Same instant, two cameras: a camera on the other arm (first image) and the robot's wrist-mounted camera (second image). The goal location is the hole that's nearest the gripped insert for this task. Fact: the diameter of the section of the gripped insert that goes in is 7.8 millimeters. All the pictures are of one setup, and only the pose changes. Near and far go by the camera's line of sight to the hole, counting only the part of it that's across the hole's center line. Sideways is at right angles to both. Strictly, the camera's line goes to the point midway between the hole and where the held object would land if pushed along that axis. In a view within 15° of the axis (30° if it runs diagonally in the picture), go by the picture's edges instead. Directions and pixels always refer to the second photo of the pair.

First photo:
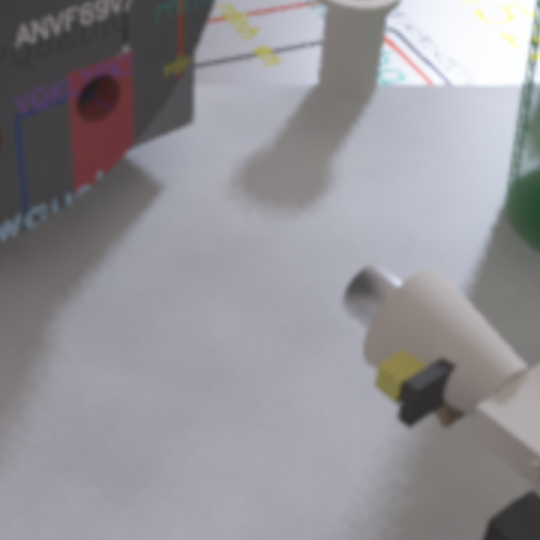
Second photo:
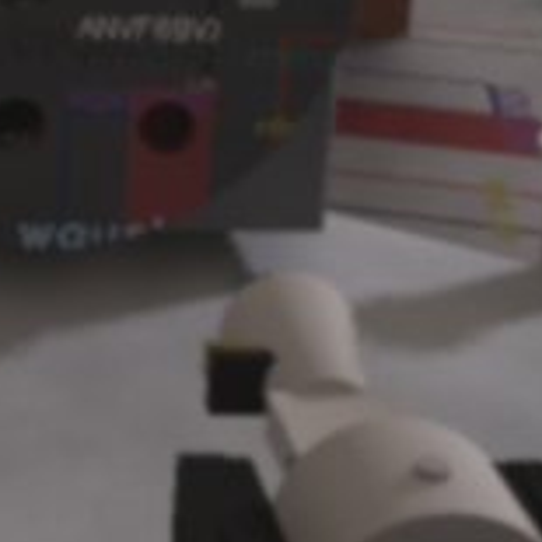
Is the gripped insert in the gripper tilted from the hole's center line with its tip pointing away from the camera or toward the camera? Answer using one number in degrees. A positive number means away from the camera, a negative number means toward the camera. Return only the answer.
0

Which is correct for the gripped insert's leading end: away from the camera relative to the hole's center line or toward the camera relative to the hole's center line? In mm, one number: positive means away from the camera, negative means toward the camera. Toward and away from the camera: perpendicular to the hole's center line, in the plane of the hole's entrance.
-0.6
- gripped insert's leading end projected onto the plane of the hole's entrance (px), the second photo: (173, 120)

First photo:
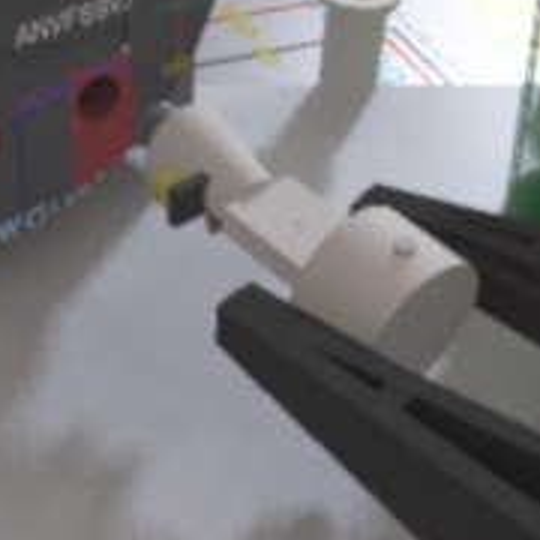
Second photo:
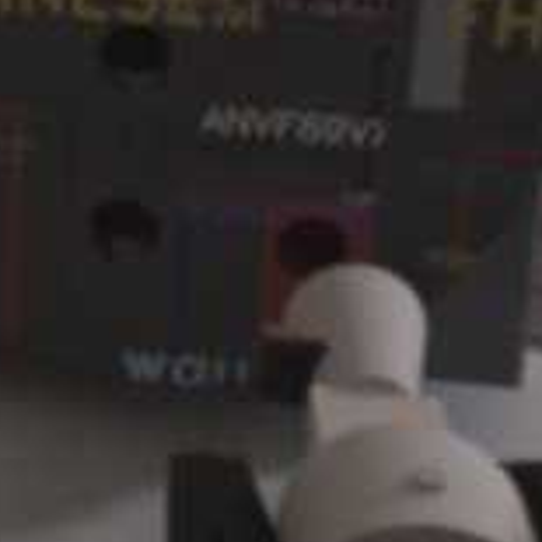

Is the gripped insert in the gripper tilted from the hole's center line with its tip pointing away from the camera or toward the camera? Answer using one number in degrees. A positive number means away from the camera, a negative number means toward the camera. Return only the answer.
-2

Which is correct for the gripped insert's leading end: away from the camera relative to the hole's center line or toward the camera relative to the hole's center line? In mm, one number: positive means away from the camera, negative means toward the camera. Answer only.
0.9
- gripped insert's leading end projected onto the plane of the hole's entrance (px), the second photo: (337, 253)
